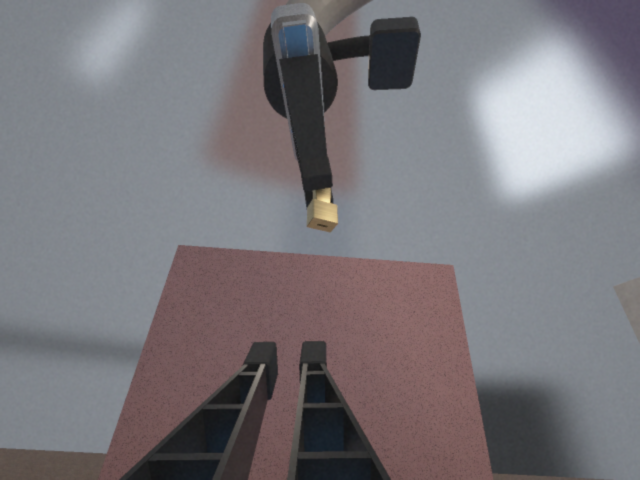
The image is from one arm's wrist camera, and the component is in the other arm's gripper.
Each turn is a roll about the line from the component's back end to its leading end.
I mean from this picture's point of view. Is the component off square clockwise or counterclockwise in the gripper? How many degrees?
clockwise, 27°
